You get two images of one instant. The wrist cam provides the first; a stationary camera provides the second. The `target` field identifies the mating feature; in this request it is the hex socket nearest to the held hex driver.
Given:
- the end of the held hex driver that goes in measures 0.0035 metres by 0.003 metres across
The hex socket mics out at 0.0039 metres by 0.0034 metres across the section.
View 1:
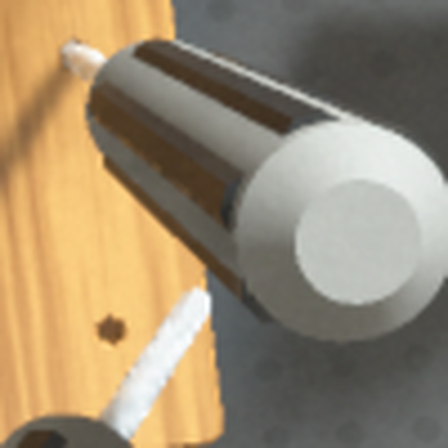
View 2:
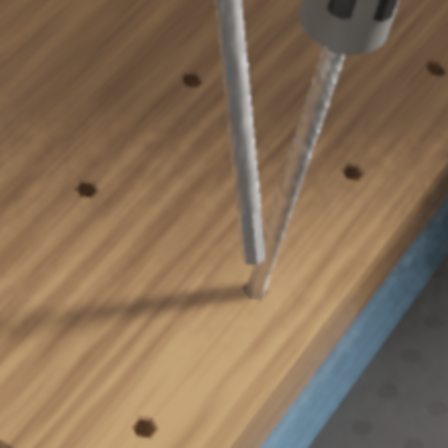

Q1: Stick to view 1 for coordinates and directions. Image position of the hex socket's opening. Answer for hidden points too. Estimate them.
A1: (110, 332)

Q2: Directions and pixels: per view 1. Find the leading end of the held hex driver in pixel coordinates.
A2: (196, 302)

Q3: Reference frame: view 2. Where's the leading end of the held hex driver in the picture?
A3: (253, 259)

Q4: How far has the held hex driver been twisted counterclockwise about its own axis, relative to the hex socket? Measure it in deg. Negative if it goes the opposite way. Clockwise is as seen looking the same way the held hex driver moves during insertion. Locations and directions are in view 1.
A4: -9

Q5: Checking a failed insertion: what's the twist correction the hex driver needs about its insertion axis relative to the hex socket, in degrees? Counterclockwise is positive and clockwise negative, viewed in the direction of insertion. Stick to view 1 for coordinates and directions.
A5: 9°

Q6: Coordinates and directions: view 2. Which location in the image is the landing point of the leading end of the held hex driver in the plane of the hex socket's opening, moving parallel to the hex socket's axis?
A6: (207, 402)

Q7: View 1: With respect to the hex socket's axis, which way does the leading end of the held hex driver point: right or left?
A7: right

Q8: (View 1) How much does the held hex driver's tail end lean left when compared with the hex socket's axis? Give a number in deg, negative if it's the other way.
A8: 18

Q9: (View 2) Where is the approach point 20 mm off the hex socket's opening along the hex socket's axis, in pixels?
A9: (164, 353)

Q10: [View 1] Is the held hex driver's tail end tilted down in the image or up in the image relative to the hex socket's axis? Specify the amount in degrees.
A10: down, 2°

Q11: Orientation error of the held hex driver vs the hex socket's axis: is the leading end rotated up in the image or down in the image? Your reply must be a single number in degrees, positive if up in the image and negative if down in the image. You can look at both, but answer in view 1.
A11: 2

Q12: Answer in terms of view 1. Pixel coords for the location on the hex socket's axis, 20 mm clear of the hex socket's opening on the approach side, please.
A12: (134, 367)

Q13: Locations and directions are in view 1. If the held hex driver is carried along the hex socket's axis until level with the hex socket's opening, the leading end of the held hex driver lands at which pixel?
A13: (144, 245)

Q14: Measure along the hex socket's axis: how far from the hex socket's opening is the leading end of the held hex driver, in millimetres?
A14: 37.2 mm

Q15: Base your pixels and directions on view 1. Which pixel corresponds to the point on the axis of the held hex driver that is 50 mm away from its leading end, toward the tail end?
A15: (113, 430)

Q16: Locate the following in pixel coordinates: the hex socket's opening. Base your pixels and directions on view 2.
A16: (143, 427)

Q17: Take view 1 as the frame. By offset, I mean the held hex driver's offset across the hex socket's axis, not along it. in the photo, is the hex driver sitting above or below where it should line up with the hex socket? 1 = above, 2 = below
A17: 1

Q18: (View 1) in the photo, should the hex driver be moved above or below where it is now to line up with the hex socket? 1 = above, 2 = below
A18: 2

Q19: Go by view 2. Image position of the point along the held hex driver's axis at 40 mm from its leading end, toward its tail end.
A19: (231, 36)
